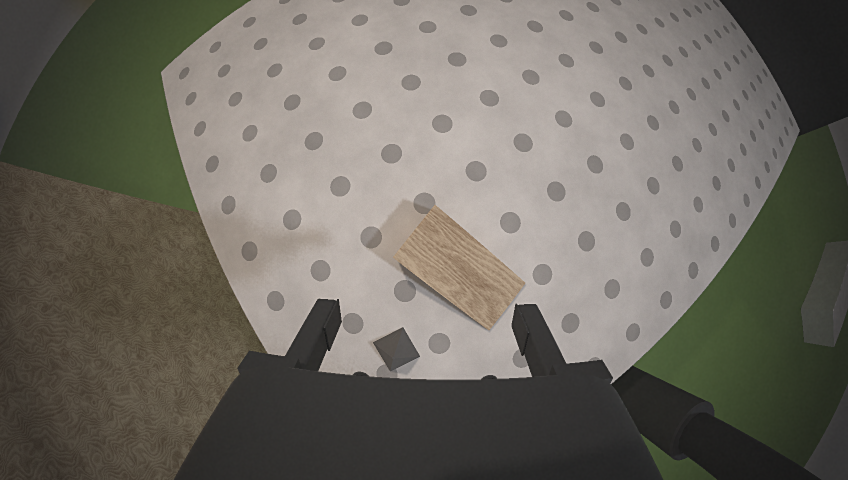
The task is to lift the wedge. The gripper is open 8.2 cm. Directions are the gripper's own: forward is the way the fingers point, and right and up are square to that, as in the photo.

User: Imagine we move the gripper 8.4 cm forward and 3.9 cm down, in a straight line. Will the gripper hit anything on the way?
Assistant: No.
